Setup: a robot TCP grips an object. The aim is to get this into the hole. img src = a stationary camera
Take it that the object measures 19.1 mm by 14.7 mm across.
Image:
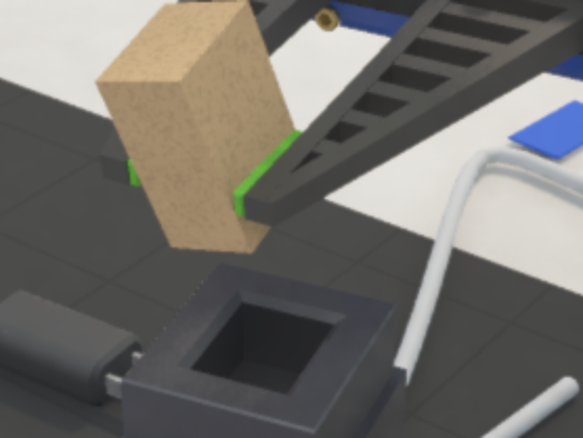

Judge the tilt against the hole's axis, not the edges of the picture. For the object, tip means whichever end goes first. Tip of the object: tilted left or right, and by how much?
Right by 19°
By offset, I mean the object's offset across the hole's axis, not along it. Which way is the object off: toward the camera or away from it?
Toward the camera, 2.0 mm.
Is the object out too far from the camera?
No
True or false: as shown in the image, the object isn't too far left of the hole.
False
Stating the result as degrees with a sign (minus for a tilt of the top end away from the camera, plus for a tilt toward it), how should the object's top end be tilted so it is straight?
-4°
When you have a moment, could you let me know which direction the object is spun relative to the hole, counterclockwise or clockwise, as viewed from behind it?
Clockwise
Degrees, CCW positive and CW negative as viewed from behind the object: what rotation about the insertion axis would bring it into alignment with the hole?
7°
